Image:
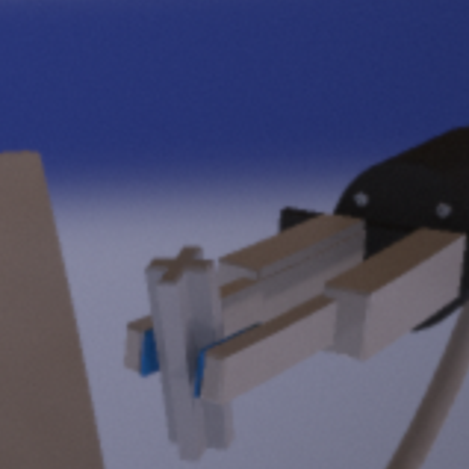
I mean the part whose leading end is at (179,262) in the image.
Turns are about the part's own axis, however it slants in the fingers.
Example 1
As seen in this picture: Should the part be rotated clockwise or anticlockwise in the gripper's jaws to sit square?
Clockwise
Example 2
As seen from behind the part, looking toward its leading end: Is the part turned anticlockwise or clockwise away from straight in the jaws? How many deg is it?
Clockwise, 18.2 degrees
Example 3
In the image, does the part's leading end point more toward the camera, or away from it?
Toward
